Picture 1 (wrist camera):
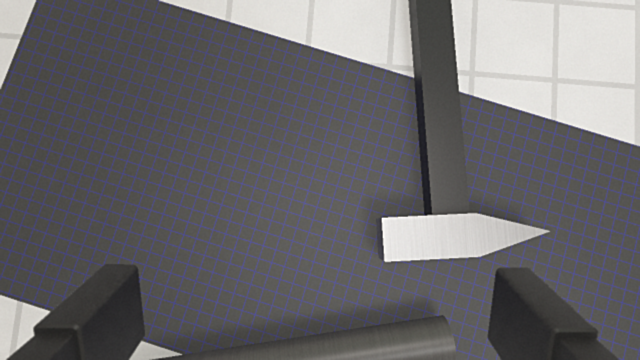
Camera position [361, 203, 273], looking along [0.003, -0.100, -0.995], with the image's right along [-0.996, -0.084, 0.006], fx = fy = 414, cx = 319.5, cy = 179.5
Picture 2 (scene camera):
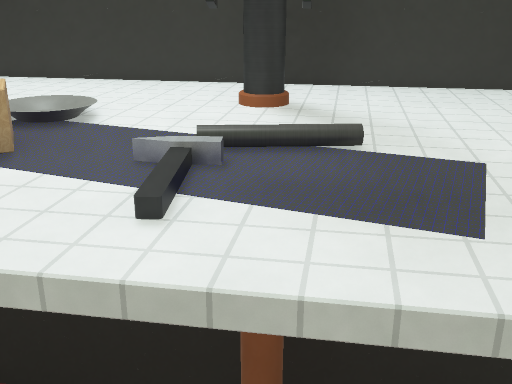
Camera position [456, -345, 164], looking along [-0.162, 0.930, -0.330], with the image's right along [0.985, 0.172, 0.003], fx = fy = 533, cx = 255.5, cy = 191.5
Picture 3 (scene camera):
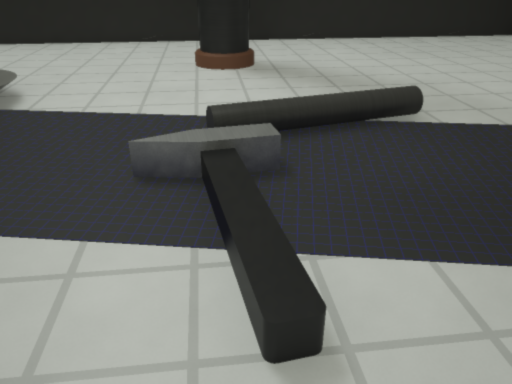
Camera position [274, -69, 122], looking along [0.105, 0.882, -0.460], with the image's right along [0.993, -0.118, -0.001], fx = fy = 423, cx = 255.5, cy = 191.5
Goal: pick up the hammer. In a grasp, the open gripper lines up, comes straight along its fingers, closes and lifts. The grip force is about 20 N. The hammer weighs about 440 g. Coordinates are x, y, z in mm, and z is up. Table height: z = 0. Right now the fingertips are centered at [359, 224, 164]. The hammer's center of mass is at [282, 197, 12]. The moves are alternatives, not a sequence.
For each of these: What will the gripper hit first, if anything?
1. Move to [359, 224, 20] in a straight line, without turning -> The hammer
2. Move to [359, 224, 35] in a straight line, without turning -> Nothing
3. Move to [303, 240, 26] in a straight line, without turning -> Nothing
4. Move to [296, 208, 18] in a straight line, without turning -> The hammer
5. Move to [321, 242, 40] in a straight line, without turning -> Nothing
